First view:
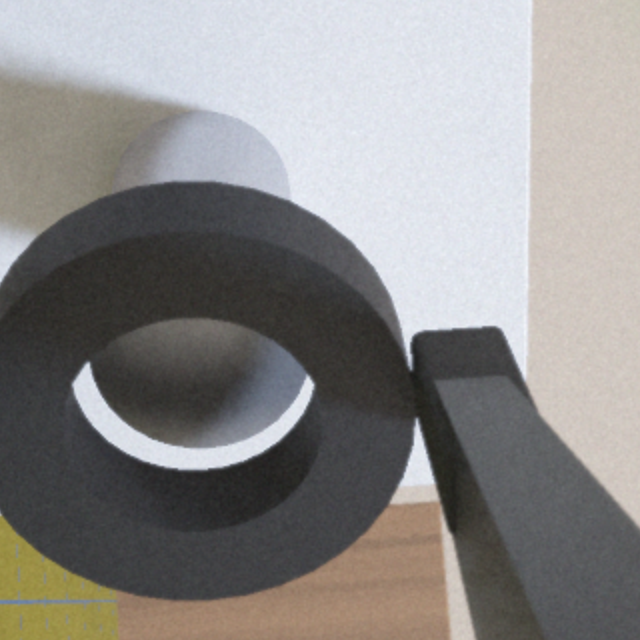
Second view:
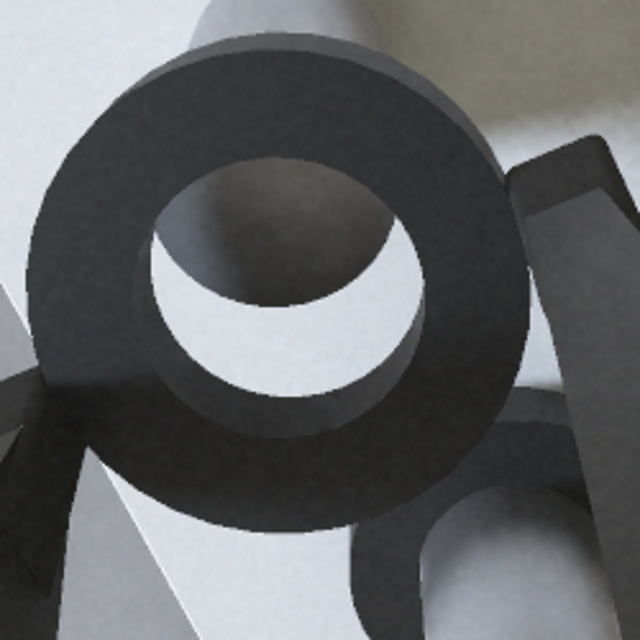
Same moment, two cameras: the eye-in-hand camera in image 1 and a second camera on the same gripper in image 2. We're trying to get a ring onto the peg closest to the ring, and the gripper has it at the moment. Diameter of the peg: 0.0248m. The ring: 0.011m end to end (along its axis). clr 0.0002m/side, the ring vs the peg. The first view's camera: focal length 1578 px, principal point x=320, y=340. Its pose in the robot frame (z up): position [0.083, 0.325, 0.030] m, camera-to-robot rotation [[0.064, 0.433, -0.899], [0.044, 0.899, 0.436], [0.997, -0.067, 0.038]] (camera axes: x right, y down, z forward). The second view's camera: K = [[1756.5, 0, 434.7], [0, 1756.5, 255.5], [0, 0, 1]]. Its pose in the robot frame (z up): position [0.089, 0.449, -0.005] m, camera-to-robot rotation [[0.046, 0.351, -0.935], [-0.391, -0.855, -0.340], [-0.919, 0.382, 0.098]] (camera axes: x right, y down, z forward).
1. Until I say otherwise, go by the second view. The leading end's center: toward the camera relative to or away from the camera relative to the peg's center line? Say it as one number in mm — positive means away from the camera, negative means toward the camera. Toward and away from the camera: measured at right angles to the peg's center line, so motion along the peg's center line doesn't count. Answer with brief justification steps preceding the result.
The second view: leading end at x=287, y=267, peg at x=272, y=190
The first view: leading end at x=194, y=370, peg at x=200, y=351
Let g be the gap along the axis, d the offset away from the second view's camera, and s the offset to the right in the second view
s ≈ 2.2 mm
In the second view it looks 6.9 mm out along the axis: 0.32 g + 0.95 d - 0.02 s = 6.9
In the first view it looks 1.9 mm out along the axis: 0.44 g - 0.81 d - 0.39 s = 1.9
Solving: g = 12.2 mm, d = 3.2 mm
Final answer: +3.2
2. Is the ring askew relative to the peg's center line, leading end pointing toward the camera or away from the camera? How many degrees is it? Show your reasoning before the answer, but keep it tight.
Leading end at x=287, y=267
10 mm back along its center line: x=279, y=298
If it were straight, that would be at x=284, y=308
The difference has a component of 9.5 px toward the camera
At about 10.67 px/mm, that's 9.5 / 10.67 = 0.9 mm
Its tail end leans asin(0.9 / 10) = 5° that way, so its leading end points away from the camera
Final answer: Away, 5°
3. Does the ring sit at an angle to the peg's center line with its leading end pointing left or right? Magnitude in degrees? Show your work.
Leading end at x=287, y=267
10 mm back along its center line: x=279, y=298
If it were straight, that would be at x=284, y=308
The difference has a component of 5.7 px left
At about 11.56 px/mm, that's 5.7 / 11.56 = 0.5 mm
Its tail end leans asin(0.5 / 10) = 3° that way, so its leading end points right
Final answer: Right, 3°
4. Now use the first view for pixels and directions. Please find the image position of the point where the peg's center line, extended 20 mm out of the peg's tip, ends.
x=199, y=440
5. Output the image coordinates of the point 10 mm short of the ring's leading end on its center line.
x=193, y=425
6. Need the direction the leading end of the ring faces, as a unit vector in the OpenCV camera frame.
[-0.07, -0.52, 0.85]
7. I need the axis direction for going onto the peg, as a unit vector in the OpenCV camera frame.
[-0.06, -0.43, 0.90]
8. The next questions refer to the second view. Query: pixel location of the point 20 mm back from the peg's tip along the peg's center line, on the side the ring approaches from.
x=263, y=262
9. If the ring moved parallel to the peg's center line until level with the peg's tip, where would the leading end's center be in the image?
x=291, y=223
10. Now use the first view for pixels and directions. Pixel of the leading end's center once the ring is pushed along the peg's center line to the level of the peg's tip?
x=194, y=320
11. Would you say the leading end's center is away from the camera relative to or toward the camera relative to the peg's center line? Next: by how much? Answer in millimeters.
Toward, 3.8 mm
